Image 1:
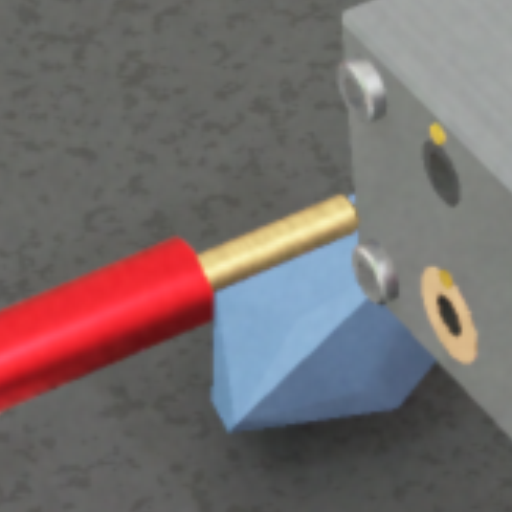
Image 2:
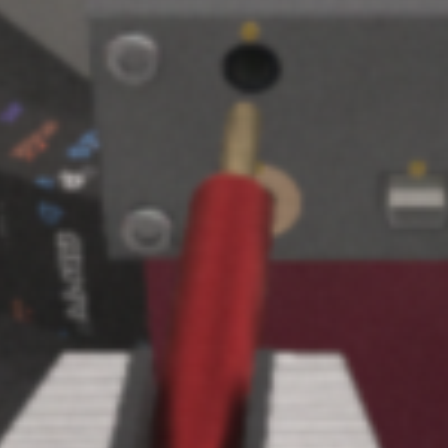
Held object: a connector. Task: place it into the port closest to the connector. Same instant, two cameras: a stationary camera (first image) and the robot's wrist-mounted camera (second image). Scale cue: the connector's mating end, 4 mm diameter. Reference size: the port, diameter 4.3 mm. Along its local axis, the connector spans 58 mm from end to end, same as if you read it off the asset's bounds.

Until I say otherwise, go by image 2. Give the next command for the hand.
It's lined up and straight, so guide it straight in.
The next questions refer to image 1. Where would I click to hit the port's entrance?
[441, 173]
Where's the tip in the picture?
[351, 211]
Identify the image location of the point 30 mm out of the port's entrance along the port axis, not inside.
[176, 285]
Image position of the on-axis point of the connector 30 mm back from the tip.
[82, 326]
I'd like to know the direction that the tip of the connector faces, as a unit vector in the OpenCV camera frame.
[0.82, -0.42, 0.39]
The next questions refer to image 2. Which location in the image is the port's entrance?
[251, 68]
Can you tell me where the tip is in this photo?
[244, 115]
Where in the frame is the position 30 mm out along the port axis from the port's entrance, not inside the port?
[229, 218]
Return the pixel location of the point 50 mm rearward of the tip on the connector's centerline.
[202, 427]
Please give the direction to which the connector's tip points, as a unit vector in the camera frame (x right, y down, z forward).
[0.03, -0.46, 0.89]
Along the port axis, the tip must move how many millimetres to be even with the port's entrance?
10.4 mm
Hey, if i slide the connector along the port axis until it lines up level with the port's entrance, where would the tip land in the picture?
[251, 68]
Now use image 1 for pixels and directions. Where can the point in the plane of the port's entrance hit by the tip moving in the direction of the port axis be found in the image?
[441, 173]
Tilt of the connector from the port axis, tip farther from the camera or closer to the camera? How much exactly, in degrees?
0 degrees
